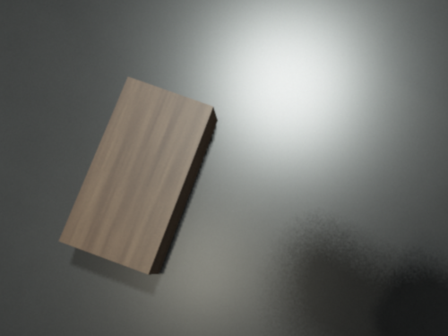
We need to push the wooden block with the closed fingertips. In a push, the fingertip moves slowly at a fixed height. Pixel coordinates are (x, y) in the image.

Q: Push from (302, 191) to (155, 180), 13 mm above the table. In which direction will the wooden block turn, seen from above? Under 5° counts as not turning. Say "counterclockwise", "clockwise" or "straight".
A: straight
